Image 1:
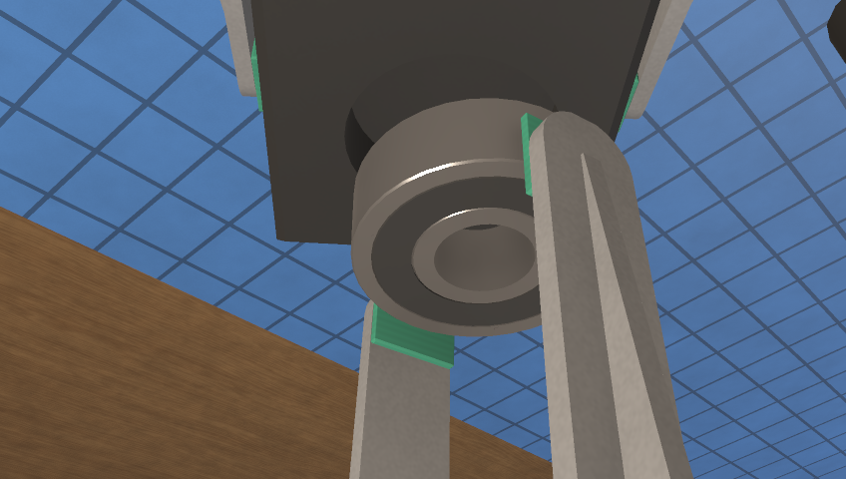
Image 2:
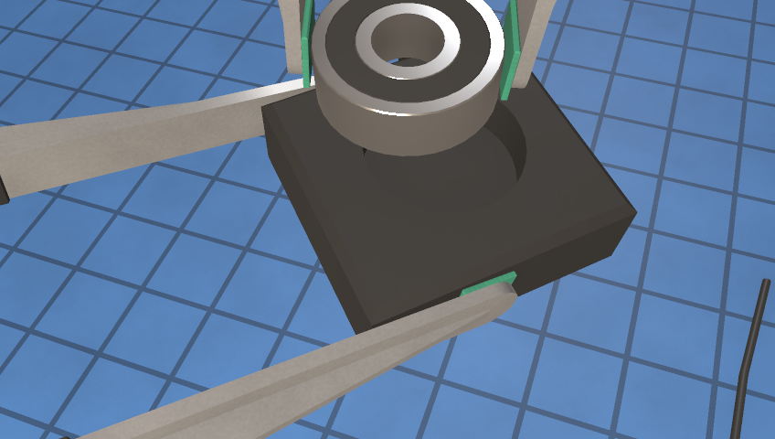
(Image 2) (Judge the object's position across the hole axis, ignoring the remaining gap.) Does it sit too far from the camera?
No.
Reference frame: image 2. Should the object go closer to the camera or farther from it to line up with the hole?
Farther
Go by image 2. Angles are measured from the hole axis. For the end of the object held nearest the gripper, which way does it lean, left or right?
left
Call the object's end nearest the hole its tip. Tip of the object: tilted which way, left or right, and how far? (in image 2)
3.1° to the right
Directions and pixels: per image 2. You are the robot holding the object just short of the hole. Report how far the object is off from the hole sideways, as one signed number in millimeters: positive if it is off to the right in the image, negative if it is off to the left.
-10.8 mm
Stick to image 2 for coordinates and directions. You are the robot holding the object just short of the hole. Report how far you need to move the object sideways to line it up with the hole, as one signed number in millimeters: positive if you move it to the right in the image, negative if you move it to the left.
+10.8 mm
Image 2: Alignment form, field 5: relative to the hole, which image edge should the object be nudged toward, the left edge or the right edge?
Right edge
